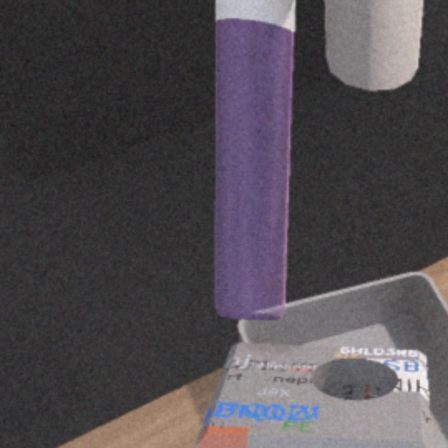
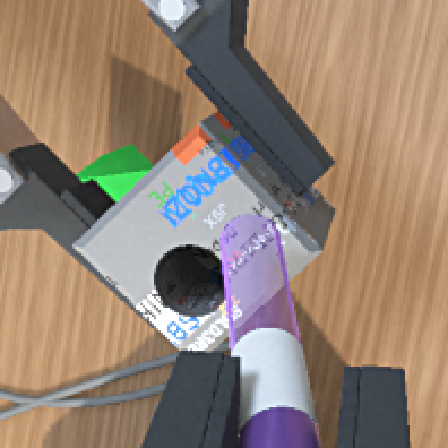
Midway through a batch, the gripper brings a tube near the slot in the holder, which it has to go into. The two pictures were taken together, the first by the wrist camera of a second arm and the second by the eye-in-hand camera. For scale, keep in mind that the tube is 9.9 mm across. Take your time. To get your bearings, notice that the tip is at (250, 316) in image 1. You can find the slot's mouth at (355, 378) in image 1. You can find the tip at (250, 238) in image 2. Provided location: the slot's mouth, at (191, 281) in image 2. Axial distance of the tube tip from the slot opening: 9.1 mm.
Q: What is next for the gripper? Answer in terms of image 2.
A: Tilt the tube's rear end 10° to the left and 15° toward the top of the picture, pivoting on its tip. Shift the tube 12 mm to the left and 10 mm toward the bottom of the picture. Then push it straight in.
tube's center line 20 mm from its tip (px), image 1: (252, 169)
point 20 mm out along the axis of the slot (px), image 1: (357, 250)
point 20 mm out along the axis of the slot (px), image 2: (168, 312)
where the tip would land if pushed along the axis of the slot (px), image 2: (257, 227)
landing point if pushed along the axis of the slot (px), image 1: (253, 370)
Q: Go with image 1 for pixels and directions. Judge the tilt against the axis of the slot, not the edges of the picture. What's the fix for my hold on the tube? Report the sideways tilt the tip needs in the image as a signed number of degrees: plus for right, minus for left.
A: 4°
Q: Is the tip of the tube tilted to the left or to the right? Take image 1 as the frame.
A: The tip is tilted to the left.
